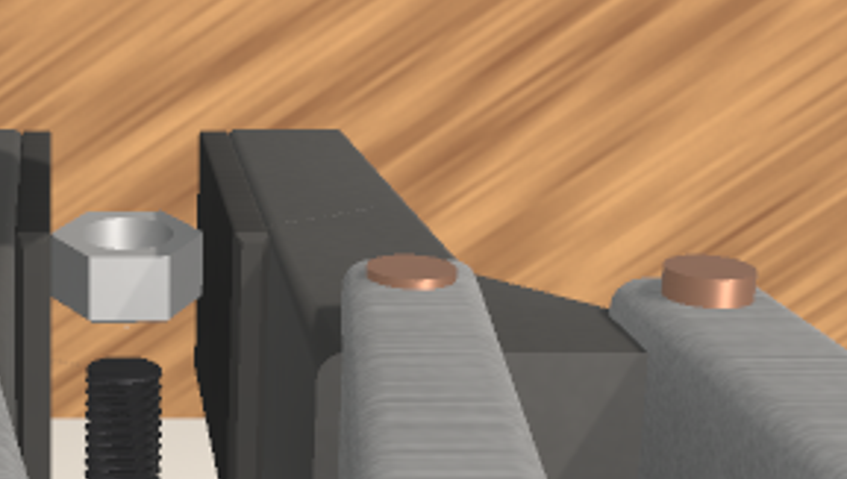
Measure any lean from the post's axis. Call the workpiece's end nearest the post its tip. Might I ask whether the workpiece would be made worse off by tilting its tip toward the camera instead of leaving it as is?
No
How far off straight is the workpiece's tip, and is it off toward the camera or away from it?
6.2°, away from the camera
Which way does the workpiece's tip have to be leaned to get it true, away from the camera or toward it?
Toward
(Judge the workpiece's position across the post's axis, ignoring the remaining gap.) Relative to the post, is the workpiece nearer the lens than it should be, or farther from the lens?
Nearer
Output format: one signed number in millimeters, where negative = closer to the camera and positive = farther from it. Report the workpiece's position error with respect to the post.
-4
